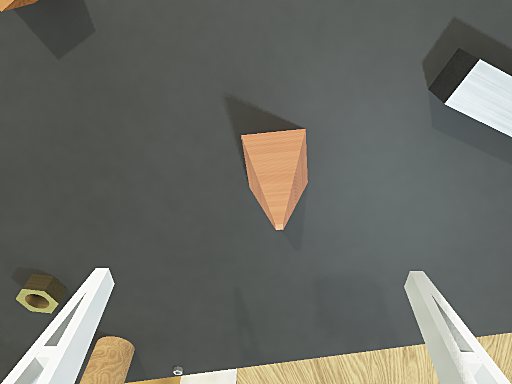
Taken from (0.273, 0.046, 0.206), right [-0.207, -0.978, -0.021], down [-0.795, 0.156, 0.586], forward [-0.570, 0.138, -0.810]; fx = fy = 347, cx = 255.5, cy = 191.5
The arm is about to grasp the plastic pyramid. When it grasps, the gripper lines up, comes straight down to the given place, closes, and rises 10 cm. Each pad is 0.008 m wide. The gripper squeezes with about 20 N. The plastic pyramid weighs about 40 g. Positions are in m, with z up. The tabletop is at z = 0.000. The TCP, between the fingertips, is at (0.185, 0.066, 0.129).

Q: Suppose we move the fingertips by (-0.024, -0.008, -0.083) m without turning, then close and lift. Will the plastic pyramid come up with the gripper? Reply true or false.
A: true

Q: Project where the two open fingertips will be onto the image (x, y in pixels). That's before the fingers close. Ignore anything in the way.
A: (196, 187) and (370, 188)

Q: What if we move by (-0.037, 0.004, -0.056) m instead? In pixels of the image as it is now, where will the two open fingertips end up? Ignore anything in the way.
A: (172, 239) and (359, 240)

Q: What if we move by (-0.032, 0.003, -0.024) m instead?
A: (155, 281) and (377, 283)

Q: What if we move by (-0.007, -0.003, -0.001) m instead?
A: (130, 287) and (416, 290)

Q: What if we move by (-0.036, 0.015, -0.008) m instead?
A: (122, 322) and (358, 325)

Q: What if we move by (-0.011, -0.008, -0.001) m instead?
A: (146, 293) and (428, 296)

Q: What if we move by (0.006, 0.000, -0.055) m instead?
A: (149, 173) and (366, 174)

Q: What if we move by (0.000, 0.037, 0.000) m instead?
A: (14, 289) and (295, 291)
